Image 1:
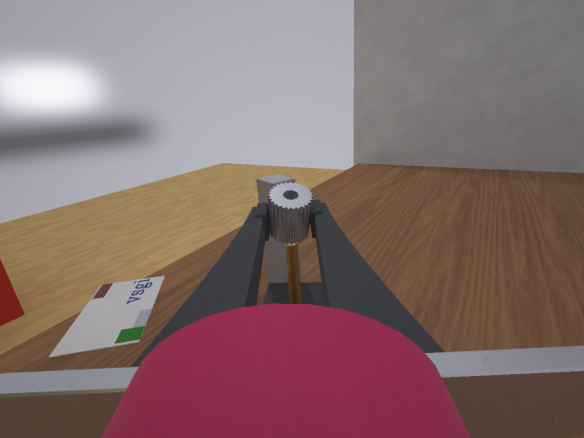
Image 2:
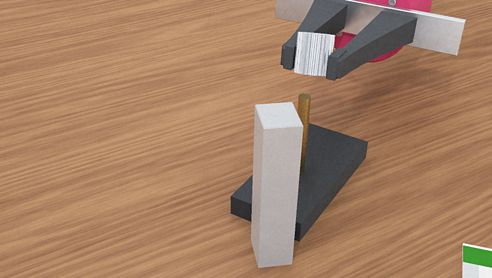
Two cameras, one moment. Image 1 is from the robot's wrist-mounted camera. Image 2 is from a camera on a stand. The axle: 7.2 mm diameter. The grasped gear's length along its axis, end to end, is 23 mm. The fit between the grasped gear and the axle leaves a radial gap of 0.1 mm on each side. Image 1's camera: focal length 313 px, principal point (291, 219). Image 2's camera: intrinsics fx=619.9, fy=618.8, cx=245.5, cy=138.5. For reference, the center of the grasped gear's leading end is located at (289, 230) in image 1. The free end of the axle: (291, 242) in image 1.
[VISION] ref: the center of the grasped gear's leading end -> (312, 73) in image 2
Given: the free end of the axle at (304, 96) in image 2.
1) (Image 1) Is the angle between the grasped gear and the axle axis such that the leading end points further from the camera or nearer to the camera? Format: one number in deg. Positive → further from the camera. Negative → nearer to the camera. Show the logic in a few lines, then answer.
If it were straight, the grasped gear would be seen about 68° from end-on
It's seen about 47° from end-on
Its rear end leans 68 - 47 = 21° nearer to the camera, so its leading end points further from the camera
Answer: 21
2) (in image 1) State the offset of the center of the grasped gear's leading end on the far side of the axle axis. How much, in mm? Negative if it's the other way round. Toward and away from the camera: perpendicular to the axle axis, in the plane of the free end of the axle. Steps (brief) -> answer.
Image 1: leading end at (289, 230), axle at (291, 242)
Image 2: leading end at (312, 73), axle at (304, 96)
Let g be the gap along the axis, d the offset away from image 1's camera, and s the offset to the right in image 1
s ≈ -0.7 mm
In image 1 it looks 6.8 mm out along the axis: 0.91 g + 0.42 d = 6.8
In image 2 it looks 13.5 mm out along the axis: 0.87 g - 0.46 d + 0.15 s = 13.5
Solving: g = 11.3 mm, d = -8.2 mm
Answer: -8.2
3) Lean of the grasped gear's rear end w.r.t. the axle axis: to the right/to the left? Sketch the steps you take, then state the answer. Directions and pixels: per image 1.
Leading end at (289, 230)
20 mm back along its center line: (290, 199)
If it were straight, that would be at (286, 193)
The difference has a component of 3.7 px to the right
At about 2.04 px/mm, that's 3.7 / 2.04 = 1.8 mm
Its rear end leans asin(1.8 / 20) = 5° that way, so its leading end points to the left
Answer: right
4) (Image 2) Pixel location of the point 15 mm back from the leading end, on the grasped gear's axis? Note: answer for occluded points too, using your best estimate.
(314, 47)
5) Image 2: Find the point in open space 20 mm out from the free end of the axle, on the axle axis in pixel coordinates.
(307, 65)
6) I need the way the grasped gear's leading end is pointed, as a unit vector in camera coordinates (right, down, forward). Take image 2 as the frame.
[-0.08, 0.97, 0.21]
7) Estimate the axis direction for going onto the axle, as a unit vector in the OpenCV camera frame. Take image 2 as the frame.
[-0.02, 0.84, 0.55]
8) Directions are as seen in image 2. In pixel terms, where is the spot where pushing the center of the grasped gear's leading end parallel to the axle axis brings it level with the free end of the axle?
(310, 90)
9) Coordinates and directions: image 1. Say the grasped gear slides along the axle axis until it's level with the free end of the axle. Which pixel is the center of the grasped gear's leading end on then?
(290, 249)
